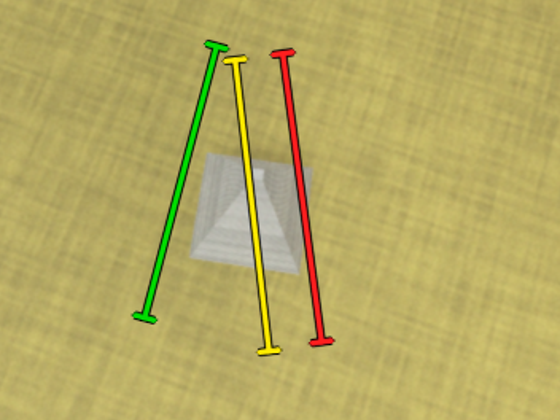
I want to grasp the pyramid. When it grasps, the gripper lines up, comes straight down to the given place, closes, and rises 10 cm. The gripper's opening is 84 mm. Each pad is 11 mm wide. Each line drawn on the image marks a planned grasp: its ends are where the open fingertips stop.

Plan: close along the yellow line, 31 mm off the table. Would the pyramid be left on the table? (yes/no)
no
